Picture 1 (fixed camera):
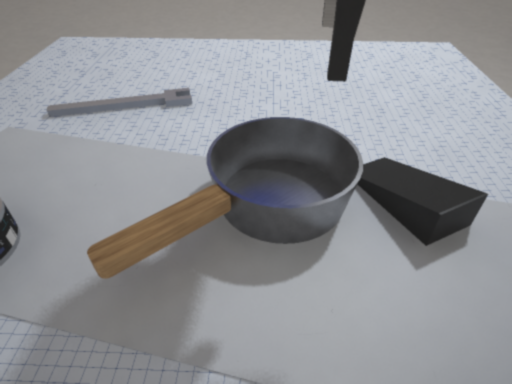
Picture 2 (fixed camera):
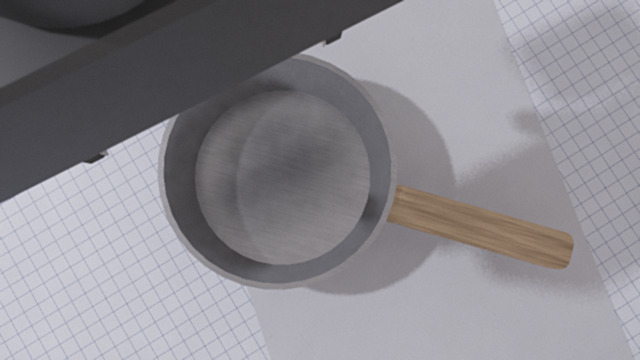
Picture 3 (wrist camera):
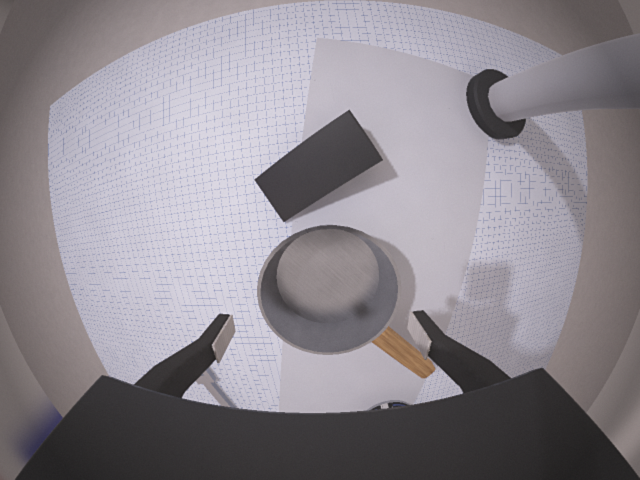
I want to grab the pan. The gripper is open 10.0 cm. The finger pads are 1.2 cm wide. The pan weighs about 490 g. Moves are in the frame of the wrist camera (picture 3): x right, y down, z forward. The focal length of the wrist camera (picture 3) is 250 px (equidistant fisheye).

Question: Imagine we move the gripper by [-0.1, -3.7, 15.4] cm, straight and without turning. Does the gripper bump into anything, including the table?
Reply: Yes.

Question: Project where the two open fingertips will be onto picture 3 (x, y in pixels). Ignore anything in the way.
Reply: [277, 249] and [363, 247]

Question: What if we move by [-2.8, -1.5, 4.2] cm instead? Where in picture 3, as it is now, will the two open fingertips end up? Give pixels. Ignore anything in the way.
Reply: [217, 283] and [352, 283]

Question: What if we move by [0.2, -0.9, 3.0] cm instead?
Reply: [250, 297] and [397, 294]

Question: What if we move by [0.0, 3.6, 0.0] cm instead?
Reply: [239, 375] and [402, 373]

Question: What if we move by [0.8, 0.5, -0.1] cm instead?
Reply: [248, 332] and [421, 327]
